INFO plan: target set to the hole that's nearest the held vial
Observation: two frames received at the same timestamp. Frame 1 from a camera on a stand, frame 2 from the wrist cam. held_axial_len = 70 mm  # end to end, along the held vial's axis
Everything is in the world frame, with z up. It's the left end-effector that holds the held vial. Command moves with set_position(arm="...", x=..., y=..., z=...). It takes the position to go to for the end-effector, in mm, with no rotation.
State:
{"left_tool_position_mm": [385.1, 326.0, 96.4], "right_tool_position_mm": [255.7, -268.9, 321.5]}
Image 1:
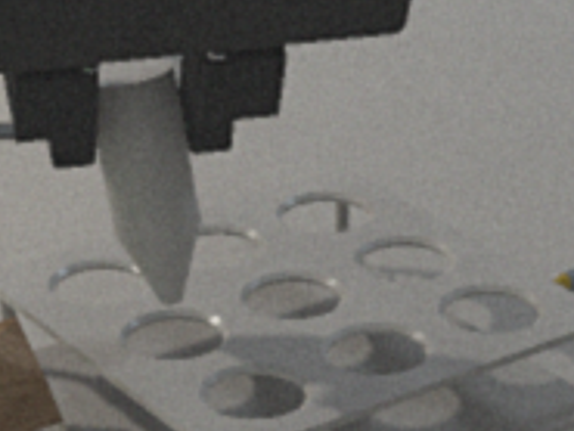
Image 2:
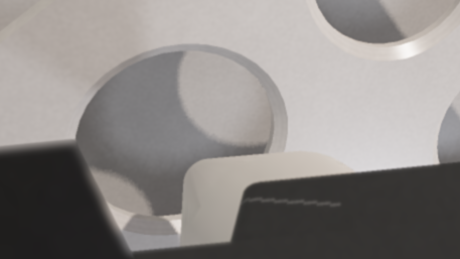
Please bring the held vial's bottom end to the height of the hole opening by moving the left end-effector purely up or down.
set_position(arm="left", x=385.1, y=326.0, z=85.4)

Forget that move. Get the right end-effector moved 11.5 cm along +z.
set_position(arm="right", x=255.7, y=-268.9, z=436.5)
